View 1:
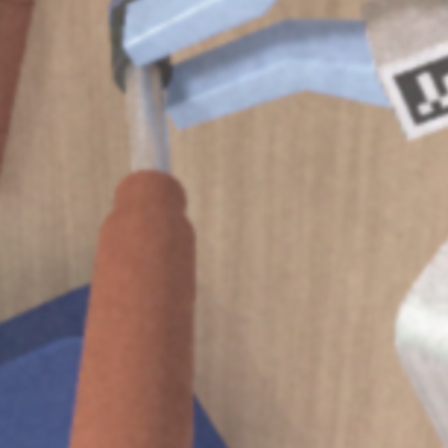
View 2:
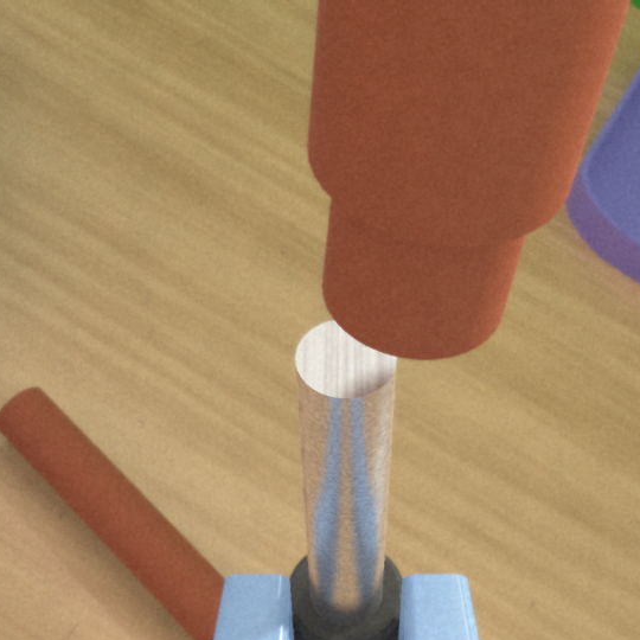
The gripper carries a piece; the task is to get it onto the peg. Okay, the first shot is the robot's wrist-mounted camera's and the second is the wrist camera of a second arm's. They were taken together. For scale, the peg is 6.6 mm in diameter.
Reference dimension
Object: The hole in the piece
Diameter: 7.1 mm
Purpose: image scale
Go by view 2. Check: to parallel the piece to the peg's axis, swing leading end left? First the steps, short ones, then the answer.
Leading end at (412, 295)
10 mm back along its center line: (439, 157)
If it were straight, that would be at (422, 164)
The difference has a component of 17.1 px right
At about 19.46 px/mm, that's 17.1 / 19.46 = 0.9 mm
Its rear end leans asin(0.9 / 10) = 5° that way, so its leading end points left
Final answer: No
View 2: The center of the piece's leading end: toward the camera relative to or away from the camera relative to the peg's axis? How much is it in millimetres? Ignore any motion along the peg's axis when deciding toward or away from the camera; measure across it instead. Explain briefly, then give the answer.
View 2: leading end at (412, 295), peg at (346, 357)
View 1: leading end at (150, 198), peg at (154, 189)
Let g be the gap along the axis, d the offset away from view 2's camera, and s the offset to the right in view 2
s ≈ 4.0 mm
In view 2 it looks 3.6 mm out along the axis: 0.62 g + 0.78 d - 0.04 s = 3.6
In view 1 it looks -0.7 mm across the axis (right is positive): -0.93 d - 0.36 s = -0.7
Solving: g = 7.1 mm, d = -0.8 mm
Final answer: Toward, 0.8 mm
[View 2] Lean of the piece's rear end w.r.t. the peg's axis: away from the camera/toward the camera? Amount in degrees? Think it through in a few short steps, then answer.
If it were straight, the piece would be seen about 42° from end-on
It's seen about 46° from end-on
Its rear end leans 46 - 42 = 4° away from the camera, so its leading end points toward the camera
Final answer: Away, 4°
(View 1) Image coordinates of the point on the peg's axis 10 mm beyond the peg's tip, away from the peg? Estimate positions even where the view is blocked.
(158, 231)
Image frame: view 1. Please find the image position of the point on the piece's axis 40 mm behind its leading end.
(135, 394)
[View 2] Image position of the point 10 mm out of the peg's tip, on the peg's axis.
(346, 248)
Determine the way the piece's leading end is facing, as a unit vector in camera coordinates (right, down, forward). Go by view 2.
[-0.09, 0.68, 0.73]
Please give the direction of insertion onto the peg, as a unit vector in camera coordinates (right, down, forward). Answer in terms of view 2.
[0.00, 0.63, 0.77]
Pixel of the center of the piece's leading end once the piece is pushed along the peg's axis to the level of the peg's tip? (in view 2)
(407, 369)
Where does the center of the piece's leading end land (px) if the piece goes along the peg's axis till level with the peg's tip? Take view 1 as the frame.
(147, 169)
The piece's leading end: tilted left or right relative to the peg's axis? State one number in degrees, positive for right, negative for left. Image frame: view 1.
5
